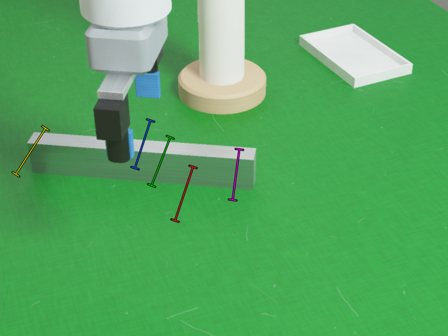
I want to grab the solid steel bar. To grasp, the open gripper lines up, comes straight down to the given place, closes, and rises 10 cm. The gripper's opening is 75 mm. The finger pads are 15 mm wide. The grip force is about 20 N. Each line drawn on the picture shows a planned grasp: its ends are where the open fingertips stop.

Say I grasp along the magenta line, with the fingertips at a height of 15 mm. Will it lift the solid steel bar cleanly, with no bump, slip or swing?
No.
